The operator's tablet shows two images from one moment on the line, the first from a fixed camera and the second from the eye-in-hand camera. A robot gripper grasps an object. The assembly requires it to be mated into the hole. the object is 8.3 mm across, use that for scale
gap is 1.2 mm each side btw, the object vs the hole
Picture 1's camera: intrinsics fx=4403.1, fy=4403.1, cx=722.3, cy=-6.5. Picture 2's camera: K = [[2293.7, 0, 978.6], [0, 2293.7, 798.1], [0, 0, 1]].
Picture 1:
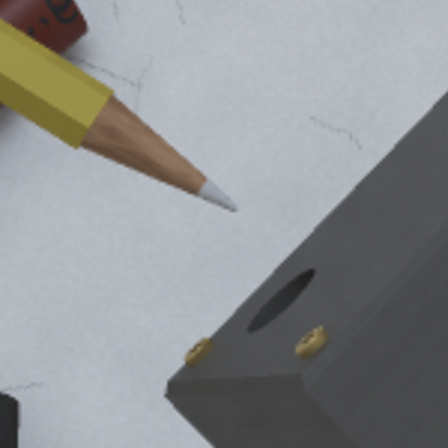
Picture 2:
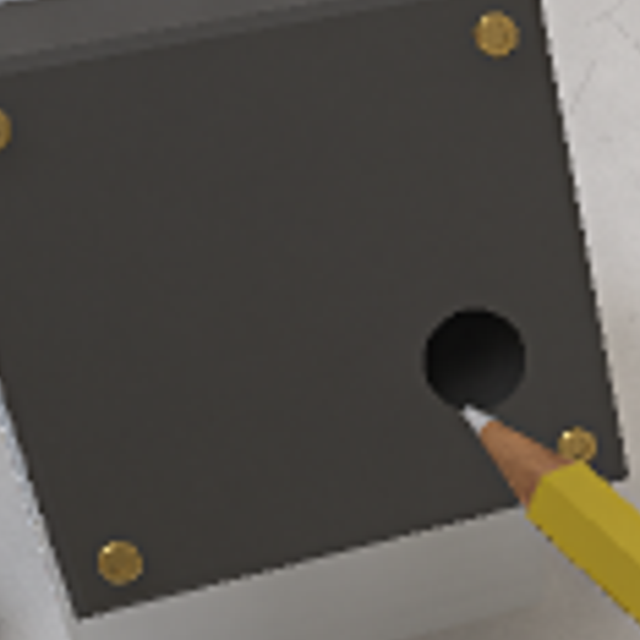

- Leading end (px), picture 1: x=237, y=209
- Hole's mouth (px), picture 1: x=281, y=300
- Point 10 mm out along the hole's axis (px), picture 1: x=222, y=239
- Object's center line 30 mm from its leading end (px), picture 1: x=17, y=70
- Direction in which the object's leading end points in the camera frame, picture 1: [0.84, 0.54, 0.04]
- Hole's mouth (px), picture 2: x=475, y=360
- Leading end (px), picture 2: x=466, y=410
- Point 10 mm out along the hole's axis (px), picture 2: x=501, y=385
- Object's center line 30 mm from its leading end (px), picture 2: x=625, y=555
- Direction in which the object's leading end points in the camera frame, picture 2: [-0.61, -0.54, 0.59]
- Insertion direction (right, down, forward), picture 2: [-0.43, -0.40, 0.81]
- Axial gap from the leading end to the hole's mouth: 10.9 mm
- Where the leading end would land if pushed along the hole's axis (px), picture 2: x=439, y=382
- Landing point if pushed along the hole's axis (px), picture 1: x=301, y=276

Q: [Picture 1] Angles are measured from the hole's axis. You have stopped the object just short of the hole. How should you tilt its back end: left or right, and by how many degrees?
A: Right, 14°

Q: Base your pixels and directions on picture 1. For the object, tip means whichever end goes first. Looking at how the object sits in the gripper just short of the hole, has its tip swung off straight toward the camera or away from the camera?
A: Its tip has swung 11° toward the camera.

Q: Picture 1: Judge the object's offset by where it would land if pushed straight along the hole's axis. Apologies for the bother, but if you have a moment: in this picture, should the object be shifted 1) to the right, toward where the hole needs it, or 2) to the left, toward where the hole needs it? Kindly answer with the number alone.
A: 2

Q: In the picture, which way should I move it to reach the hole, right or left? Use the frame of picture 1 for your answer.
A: left

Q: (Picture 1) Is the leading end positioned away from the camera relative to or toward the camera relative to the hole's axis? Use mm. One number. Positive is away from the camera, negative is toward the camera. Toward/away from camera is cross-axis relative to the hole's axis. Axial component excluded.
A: 2.3

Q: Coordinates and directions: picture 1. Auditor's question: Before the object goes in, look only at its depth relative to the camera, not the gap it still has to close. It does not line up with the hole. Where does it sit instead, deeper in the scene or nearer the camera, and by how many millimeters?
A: Deeper in the scene, 2.3 mm

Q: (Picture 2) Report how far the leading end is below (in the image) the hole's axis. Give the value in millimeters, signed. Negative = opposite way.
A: 1.8

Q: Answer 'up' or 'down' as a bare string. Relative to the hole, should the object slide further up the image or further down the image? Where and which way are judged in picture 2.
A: up

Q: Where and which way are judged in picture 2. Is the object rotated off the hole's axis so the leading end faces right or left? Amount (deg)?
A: Left, 13°

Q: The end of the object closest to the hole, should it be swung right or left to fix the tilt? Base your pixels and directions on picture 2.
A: It should be swung right.
